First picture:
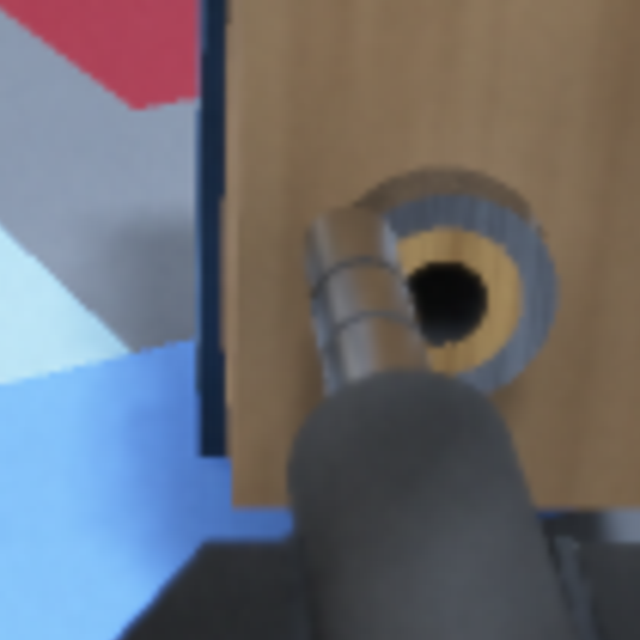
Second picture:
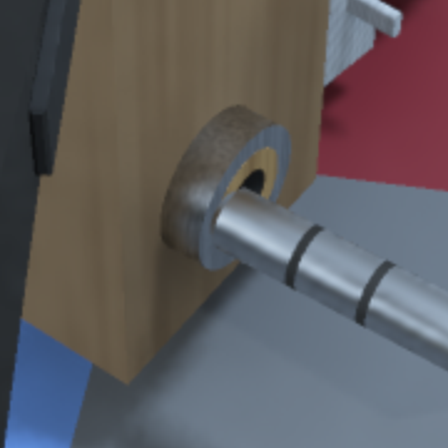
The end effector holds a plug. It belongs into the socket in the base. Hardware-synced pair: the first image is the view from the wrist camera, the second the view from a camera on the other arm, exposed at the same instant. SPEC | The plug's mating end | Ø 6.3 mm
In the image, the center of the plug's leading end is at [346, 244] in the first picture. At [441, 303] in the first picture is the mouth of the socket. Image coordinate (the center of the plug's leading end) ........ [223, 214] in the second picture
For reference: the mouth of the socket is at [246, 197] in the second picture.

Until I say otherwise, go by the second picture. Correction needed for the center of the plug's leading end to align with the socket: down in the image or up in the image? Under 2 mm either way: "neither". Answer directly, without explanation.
up
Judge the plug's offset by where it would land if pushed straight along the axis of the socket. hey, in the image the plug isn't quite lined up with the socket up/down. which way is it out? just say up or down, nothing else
down
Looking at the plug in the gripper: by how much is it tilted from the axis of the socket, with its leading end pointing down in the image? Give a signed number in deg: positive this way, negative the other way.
1
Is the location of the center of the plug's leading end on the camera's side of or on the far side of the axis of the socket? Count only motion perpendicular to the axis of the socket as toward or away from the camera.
camera's side
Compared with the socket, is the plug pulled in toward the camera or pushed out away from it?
Pulled in
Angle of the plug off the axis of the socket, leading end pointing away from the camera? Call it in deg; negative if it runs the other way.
-1
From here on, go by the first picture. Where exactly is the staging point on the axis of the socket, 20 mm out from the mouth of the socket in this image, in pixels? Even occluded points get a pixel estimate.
[476, 447]
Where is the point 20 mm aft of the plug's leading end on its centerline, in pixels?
[379, 384]
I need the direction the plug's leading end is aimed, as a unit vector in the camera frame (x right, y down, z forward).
[-0.02, -0.59, 0.81]
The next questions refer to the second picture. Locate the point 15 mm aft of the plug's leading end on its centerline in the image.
[358, 284]
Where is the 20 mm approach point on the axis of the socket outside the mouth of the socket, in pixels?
[417, 290]
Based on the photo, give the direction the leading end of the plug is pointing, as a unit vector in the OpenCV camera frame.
[-0.83, -0.38, 0.41]
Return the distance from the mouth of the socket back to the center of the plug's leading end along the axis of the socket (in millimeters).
2
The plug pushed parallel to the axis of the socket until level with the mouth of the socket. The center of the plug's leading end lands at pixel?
[205, 204]
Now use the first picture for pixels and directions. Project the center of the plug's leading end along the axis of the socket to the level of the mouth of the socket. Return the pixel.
[344, 230]
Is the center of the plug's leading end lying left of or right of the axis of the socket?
left
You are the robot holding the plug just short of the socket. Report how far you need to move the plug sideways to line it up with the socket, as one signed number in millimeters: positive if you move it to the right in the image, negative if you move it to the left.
+5 mm
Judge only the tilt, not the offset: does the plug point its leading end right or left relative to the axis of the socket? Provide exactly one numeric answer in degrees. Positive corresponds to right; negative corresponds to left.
-1
